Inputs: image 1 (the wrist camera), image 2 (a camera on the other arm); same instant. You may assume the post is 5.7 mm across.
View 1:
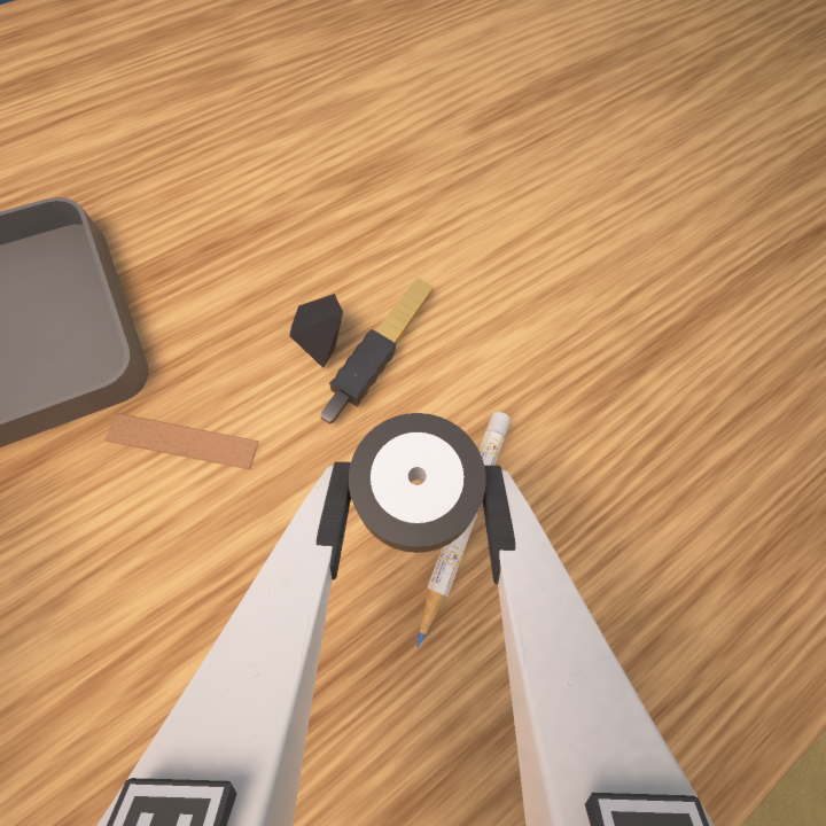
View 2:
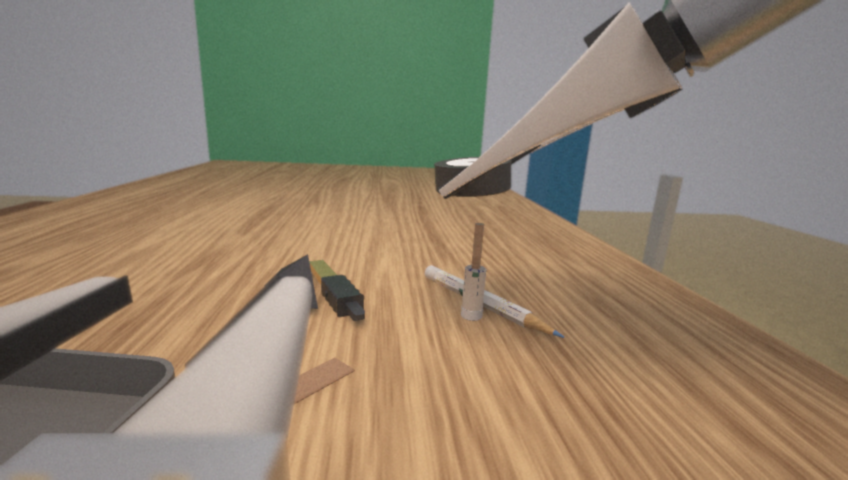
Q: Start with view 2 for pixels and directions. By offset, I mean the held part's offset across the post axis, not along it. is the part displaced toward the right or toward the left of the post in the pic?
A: toward the left
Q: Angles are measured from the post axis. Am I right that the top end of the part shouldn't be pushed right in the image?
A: No
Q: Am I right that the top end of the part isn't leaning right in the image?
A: Yes
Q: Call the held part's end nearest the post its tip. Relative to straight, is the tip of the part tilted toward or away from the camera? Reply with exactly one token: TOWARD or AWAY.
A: AWAY
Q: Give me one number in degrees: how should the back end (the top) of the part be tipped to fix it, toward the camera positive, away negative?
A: -2°
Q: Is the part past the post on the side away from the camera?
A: No
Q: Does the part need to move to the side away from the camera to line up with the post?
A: Yes
